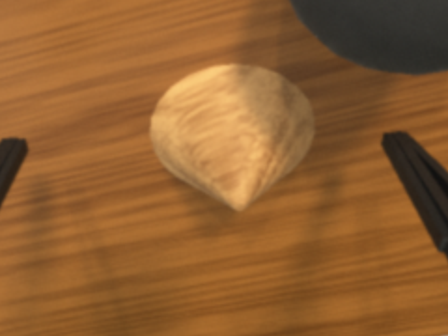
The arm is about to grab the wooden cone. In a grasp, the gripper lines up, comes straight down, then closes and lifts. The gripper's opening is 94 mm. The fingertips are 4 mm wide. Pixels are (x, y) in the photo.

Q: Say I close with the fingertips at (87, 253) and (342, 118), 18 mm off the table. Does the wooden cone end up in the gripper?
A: No
